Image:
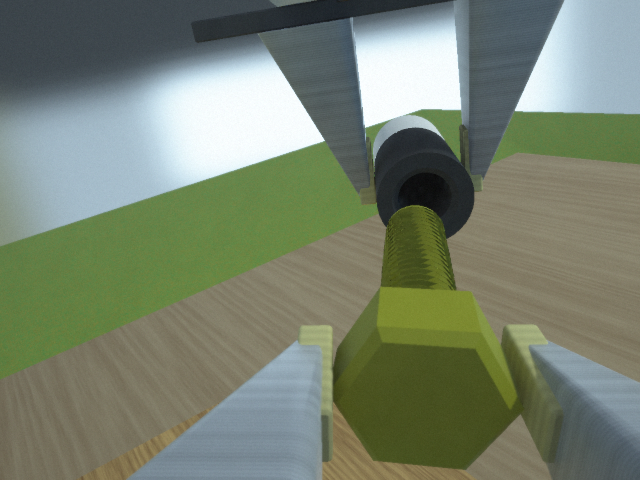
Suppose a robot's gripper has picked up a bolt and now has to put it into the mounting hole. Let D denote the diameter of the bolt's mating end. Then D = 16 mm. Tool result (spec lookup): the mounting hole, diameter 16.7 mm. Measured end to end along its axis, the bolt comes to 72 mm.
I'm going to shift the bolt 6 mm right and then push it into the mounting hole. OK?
Not yet. Swing the bolt's back end 4° right, pivoting on its tip. Then make that move, and guide it straight in.
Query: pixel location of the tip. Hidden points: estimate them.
(414, 231)
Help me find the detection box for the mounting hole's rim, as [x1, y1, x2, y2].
[398, 174, 452, 224]
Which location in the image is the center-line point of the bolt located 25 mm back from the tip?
(416, 271)
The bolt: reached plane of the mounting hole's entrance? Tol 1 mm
no
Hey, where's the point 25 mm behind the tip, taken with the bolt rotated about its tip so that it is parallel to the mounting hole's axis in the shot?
(424, 271)
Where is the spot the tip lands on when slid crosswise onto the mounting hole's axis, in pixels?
(434, 226)
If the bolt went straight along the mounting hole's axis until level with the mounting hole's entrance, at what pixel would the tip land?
(407, 204)
